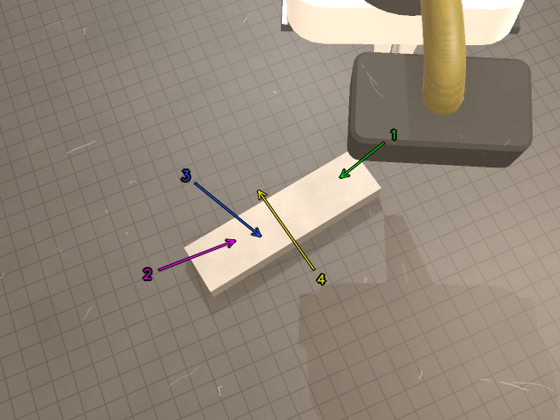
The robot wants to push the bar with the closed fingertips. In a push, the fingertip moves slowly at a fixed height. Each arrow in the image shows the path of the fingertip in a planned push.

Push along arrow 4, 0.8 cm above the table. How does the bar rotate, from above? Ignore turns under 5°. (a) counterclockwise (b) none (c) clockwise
c
